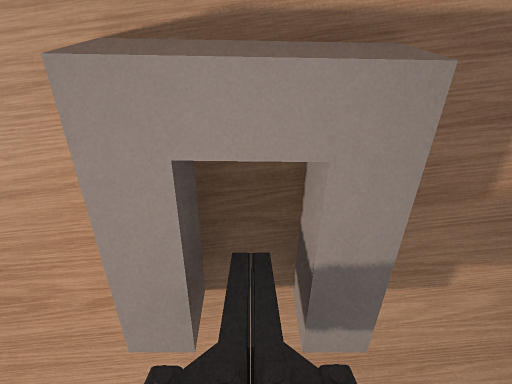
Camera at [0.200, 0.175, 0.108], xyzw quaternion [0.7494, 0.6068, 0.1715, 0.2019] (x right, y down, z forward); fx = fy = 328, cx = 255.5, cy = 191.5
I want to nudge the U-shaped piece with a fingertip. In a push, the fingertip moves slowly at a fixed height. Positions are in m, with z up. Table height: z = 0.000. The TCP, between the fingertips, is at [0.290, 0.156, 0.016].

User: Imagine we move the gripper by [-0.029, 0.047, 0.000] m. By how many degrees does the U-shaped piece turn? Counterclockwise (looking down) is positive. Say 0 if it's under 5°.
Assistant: 27
